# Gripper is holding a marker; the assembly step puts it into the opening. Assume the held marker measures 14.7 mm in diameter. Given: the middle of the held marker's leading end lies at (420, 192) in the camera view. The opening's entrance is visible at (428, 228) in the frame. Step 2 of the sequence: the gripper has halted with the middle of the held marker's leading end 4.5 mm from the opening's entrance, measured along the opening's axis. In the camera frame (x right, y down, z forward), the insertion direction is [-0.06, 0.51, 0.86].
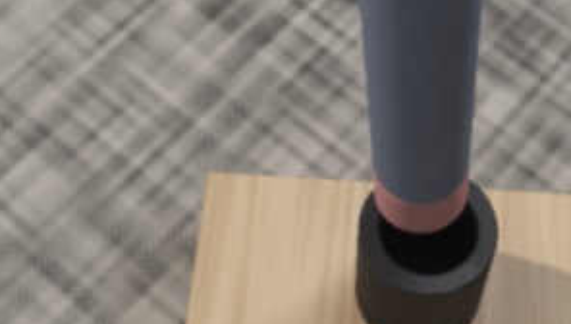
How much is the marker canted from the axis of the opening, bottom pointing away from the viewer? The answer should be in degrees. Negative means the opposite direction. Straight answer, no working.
1

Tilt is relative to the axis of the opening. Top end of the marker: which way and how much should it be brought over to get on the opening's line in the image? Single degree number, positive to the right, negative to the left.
4°

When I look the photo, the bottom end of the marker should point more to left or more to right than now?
left

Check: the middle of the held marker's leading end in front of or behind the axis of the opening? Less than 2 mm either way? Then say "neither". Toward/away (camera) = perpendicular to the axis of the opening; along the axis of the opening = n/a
Behind
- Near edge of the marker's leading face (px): (415, 228)
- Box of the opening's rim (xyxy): [381, 185, 475, 273]
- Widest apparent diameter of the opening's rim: 95 px
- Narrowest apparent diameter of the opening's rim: 87 px
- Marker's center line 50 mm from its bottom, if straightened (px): (446, 21)
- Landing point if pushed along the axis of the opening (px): (419, 203)
